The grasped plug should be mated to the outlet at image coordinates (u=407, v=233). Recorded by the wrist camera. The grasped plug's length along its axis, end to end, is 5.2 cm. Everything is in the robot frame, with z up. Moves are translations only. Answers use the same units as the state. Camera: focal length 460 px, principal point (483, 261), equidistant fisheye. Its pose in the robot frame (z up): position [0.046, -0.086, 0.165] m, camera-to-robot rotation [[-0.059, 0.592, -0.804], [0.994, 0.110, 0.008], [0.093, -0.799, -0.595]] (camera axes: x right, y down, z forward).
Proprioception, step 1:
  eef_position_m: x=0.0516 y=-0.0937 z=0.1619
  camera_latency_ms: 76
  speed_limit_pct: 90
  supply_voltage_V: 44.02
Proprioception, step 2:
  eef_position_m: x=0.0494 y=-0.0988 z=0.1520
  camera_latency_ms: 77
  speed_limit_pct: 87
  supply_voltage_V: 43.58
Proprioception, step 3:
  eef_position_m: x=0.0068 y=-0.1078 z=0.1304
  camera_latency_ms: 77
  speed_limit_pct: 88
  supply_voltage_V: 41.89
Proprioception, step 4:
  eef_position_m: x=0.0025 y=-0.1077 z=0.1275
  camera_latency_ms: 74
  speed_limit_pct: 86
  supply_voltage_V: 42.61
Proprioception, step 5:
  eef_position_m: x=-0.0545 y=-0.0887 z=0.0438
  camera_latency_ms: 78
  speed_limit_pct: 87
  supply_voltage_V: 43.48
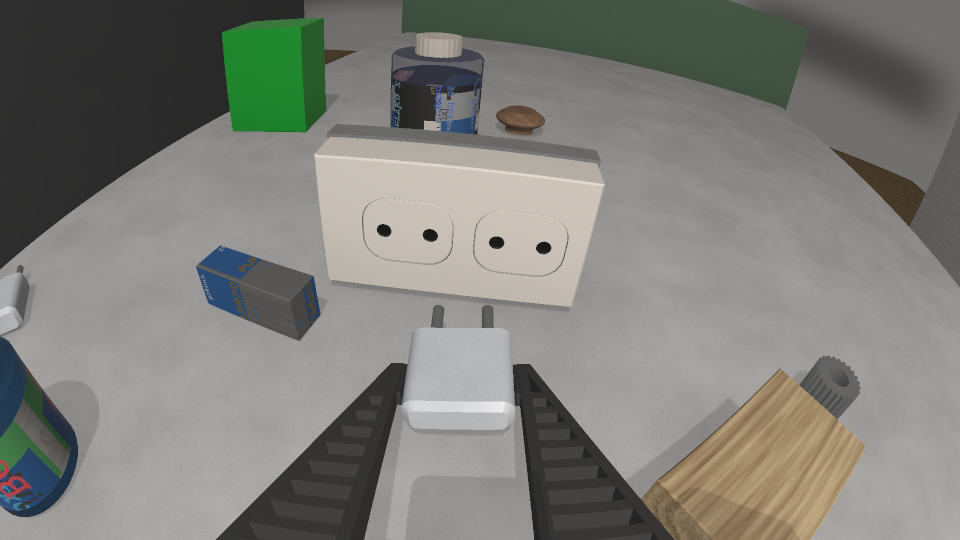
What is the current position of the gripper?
x=-0.0545 y=-0.0887 z=0.0438

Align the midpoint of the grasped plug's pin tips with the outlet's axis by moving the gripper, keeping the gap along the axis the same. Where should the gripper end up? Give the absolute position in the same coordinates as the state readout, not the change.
x=-0.0545 y=-0.1145 z=0.0625
